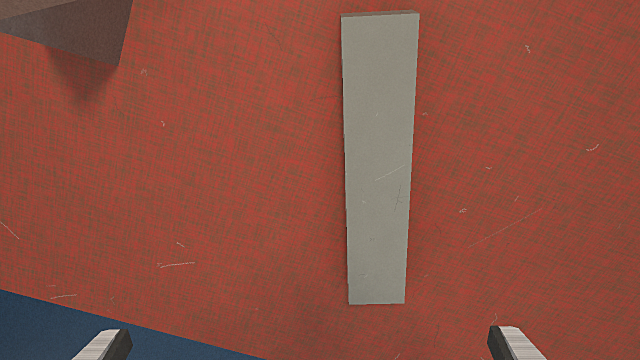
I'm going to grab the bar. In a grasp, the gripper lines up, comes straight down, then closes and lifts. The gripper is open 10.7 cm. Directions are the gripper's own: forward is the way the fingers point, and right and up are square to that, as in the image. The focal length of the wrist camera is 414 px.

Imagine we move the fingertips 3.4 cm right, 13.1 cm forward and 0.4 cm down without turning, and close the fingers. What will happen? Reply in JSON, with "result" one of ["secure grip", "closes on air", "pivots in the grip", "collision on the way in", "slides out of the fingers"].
{"result": "secure grip"}
